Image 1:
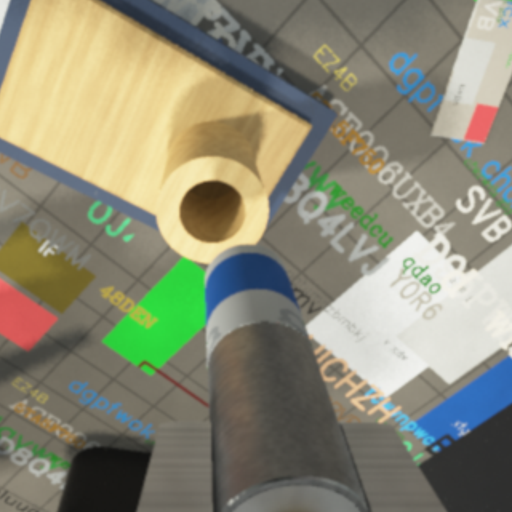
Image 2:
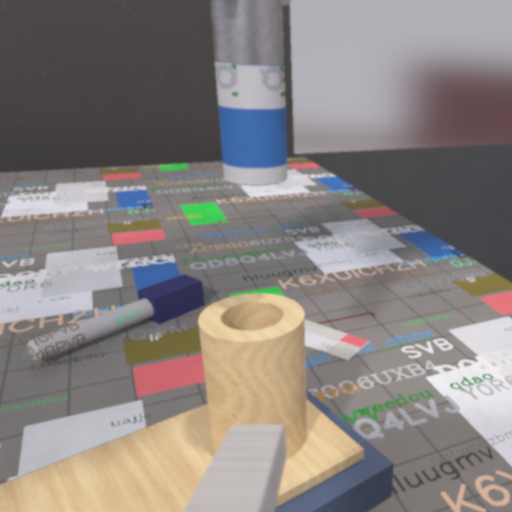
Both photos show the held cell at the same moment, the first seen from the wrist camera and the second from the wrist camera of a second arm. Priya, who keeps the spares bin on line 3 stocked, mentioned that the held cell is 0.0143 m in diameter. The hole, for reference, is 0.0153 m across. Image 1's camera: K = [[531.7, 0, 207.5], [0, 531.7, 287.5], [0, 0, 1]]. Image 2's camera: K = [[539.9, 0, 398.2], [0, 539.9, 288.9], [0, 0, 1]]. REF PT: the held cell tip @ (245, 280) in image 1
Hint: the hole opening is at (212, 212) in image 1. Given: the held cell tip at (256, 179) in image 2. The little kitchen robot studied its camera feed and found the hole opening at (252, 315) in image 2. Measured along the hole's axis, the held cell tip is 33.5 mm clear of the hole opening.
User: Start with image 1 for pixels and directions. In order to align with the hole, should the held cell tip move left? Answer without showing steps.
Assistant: Yes

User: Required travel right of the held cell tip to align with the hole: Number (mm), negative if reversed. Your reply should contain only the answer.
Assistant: -5.2

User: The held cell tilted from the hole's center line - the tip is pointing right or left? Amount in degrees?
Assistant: Left, 1°

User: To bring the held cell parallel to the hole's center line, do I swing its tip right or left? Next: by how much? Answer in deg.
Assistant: Right, 1°

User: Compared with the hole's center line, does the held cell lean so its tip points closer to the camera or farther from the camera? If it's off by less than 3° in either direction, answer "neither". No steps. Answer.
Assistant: neither
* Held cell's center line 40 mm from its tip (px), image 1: (277, 452)
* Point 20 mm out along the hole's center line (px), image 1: (213, 248)
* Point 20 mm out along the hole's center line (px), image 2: (247, 240)
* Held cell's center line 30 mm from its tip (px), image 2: (248, 37)
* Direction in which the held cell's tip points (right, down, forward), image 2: [-0.05, 0.91, 0.41]
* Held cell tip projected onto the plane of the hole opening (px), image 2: (264, 307)
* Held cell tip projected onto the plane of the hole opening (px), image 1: (235, 212)
